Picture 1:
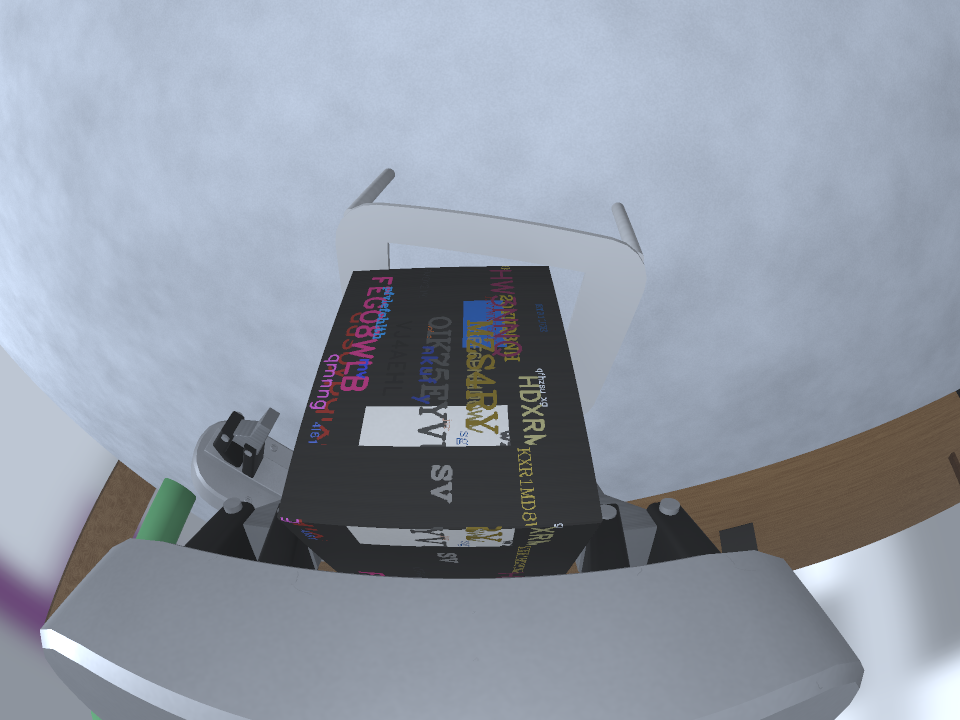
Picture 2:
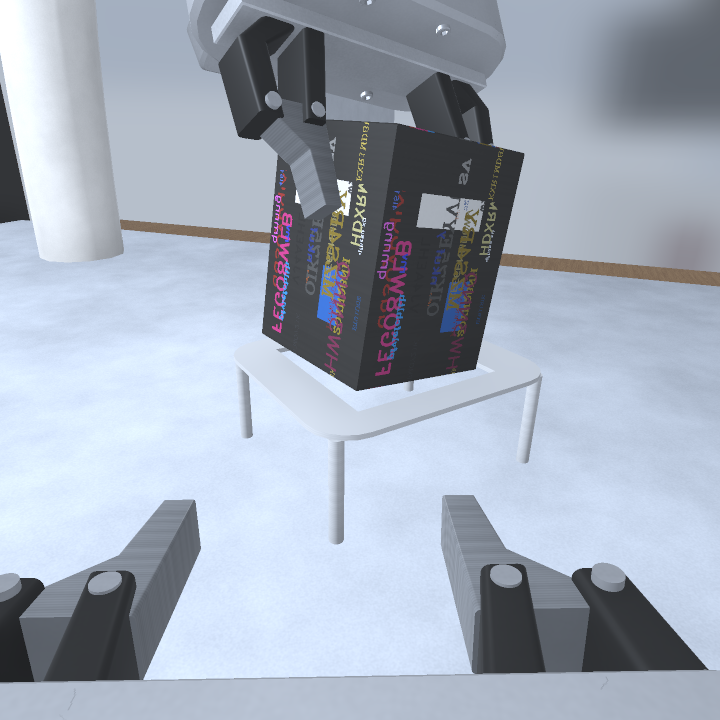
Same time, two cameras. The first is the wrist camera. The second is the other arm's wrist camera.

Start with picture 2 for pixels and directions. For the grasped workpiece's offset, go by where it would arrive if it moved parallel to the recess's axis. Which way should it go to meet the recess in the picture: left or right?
Right

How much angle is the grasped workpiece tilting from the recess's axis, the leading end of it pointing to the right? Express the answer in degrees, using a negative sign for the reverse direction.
-7

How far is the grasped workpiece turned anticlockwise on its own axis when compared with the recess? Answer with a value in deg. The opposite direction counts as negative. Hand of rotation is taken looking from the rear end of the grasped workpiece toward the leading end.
6

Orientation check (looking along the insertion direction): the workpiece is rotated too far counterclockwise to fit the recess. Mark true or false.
True

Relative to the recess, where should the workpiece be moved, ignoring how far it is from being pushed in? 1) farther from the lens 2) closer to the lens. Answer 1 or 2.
1

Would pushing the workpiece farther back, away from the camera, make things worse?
No

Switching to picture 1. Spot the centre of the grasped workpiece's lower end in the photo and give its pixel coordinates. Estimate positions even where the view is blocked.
(454, 338)

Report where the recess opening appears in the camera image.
(476, 331)

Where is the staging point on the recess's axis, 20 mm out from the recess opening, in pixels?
(467, 373)

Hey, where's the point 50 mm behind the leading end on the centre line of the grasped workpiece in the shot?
(449, 470)

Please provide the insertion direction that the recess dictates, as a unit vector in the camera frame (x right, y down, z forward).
[0.13, -0.70, 0.70]

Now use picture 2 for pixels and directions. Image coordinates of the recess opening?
(381, 359)

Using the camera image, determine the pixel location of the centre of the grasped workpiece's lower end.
(367, 351)

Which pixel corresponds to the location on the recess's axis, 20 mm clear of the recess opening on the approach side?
(383, 310)

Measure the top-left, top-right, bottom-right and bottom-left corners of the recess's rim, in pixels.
(276, 349), (397, 324), (495, 371), (357, 411)

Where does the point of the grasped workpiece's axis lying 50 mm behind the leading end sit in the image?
(388, 217)

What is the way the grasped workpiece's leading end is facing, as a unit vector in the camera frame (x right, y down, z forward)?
[-0.14, 0.93, 0.33]

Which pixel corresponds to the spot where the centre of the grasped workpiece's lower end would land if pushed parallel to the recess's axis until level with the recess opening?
(367, 363)

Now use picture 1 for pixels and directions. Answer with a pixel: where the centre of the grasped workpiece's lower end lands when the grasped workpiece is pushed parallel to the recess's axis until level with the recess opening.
(456, 329)
